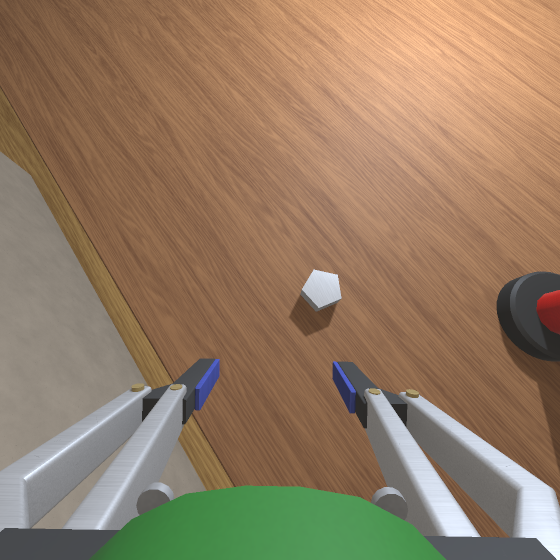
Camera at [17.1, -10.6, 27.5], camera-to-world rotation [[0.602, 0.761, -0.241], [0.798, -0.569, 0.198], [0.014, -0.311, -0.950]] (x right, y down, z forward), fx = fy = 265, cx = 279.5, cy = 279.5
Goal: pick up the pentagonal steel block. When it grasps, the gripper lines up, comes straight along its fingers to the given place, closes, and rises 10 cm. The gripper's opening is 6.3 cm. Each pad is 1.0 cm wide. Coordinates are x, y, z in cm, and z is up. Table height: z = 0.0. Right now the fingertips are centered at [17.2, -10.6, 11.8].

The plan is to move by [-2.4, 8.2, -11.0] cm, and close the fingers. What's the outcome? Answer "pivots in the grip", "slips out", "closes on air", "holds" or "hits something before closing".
holds

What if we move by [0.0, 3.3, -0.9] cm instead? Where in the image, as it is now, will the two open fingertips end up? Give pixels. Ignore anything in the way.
[267, 333] and [369, 336]

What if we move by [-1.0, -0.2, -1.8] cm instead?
[213, 357] and [314, 359]
